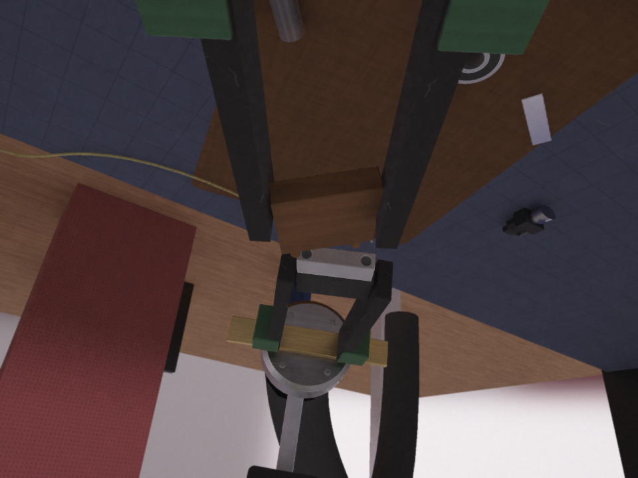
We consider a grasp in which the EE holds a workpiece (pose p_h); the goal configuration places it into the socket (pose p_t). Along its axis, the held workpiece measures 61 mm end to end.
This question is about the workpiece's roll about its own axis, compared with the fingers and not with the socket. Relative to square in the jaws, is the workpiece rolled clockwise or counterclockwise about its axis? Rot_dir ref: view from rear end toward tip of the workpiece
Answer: counterclockwise

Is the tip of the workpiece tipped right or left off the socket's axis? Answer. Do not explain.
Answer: right

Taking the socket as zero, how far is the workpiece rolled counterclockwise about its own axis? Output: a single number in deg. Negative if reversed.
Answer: +16

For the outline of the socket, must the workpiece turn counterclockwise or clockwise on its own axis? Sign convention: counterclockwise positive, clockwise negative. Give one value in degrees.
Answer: -16

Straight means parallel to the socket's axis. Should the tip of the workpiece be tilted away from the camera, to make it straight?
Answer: No

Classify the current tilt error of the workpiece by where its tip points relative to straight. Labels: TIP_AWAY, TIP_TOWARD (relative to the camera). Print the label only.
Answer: TIP_AWAY

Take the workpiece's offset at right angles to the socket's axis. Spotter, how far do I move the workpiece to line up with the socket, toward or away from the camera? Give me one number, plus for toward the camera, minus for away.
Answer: +2 mm
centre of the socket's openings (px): [336, 256]
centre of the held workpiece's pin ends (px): [325, 248]
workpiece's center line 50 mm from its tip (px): [325, 198]
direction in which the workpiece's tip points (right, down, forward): [0.01, 0.41, 0.91]
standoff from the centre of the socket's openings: 4 mm
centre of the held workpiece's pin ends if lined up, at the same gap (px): [336, 253]
